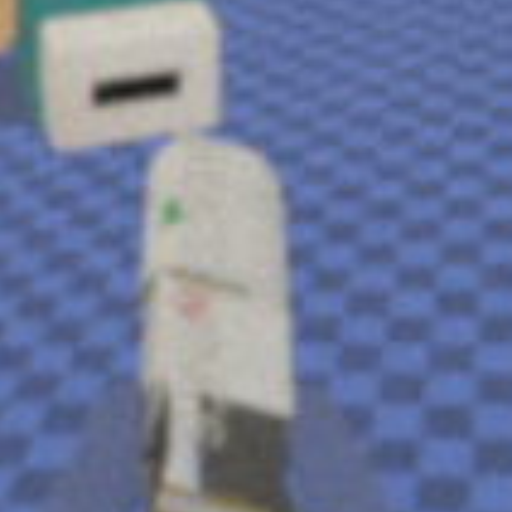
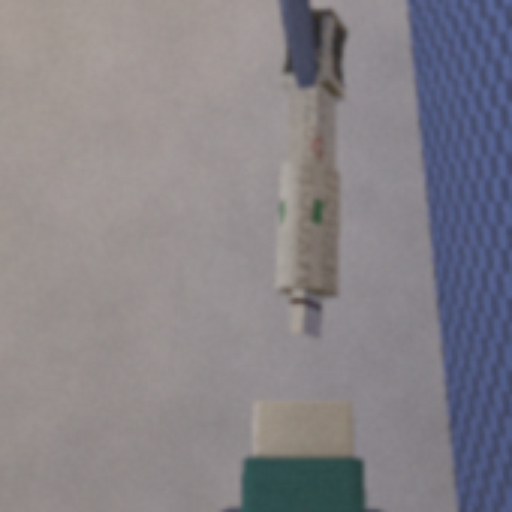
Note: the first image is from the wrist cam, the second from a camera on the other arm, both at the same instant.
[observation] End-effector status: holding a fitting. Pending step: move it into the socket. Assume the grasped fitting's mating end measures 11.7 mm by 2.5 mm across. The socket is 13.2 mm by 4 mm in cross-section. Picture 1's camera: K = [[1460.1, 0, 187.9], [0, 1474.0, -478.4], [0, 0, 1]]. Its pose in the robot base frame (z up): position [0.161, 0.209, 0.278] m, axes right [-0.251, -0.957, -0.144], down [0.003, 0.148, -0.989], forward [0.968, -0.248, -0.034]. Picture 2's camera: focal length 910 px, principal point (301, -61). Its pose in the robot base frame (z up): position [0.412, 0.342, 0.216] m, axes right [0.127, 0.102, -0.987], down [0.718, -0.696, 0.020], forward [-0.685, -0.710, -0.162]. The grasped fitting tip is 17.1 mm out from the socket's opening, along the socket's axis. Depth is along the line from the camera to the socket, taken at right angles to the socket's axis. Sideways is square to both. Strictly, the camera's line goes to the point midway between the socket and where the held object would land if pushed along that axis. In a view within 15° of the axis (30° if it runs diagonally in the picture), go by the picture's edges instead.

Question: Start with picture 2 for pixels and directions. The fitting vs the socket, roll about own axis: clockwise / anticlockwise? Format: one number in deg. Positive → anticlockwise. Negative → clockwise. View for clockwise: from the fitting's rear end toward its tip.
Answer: -17
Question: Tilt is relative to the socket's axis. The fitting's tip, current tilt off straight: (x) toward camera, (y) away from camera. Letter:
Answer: y
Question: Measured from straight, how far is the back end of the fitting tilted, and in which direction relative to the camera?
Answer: 17°, toward the camera
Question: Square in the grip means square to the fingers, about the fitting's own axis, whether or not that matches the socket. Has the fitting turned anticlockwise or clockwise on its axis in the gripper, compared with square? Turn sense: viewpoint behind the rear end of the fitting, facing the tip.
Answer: clockwise
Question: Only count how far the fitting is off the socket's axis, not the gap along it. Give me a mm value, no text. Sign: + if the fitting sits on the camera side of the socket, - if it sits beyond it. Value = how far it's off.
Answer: -6.4
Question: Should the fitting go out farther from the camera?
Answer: No
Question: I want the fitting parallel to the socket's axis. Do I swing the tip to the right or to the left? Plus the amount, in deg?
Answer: 2 deg right
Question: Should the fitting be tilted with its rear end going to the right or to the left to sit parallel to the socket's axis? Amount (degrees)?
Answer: 2 deg left
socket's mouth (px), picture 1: (137, 88)
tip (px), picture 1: (214, 148)
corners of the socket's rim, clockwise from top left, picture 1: (92, 81), (181, 68), (182, 94), (92, 108)
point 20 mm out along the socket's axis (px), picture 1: (173, 165)
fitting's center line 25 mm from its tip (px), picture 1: (214, 276)
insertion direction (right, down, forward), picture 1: [-0.27, -0.13, 0.95]
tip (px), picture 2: (305, 335)
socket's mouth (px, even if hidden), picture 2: (303, 424)
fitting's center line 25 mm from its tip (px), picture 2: (310, 199)
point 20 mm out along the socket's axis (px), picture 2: (304, 306)
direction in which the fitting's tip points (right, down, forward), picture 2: [-0.04, 0.88, -0.47]
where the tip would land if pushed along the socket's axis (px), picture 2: (305, 436)
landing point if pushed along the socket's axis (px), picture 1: (181, 84)
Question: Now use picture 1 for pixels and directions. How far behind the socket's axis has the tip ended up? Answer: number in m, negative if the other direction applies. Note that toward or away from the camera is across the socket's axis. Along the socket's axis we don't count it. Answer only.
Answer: +0.0029
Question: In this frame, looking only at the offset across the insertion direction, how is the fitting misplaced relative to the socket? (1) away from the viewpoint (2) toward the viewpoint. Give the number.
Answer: 1
